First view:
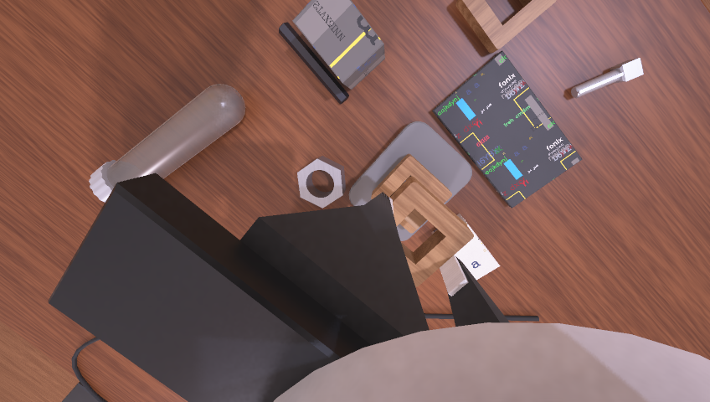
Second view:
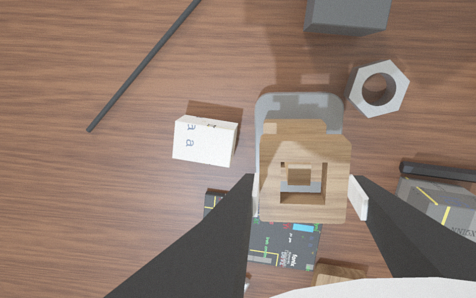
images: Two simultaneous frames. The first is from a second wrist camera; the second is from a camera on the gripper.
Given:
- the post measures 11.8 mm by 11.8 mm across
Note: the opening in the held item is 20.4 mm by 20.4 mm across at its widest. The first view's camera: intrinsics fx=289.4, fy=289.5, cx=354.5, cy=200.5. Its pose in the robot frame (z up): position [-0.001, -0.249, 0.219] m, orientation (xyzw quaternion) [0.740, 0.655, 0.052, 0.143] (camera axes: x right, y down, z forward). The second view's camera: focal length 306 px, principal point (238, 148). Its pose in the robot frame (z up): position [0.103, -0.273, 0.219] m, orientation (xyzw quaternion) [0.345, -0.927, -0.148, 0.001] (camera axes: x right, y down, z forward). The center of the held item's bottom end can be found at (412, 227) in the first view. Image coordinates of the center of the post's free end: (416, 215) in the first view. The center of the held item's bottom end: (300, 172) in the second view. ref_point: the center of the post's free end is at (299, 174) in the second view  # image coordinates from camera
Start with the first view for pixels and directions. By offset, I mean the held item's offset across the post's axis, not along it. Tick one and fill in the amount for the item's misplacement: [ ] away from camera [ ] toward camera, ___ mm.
Away from camera, 2.6 mm

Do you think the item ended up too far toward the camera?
No

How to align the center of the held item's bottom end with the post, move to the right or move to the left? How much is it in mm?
3.3 mm right

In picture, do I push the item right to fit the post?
Yes

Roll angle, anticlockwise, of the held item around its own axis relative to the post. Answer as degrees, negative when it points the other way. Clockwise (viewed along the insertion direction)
0
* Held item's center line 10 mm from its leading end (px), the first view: (414, 234)
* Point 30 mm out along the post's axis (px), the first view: (422, 237)
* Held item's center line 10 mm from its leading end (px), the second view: (302, 180)
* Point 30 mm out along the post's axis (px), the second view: (305, 199)
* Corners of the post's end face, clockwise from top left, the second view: (288, 164), (311, 164), (310, 185), (287, 185)
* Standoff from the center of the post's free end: 8.4 mm
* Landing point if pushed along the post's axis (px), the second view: (298, 167)
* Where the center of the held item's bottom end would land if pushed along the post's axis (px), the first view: (411, 221)
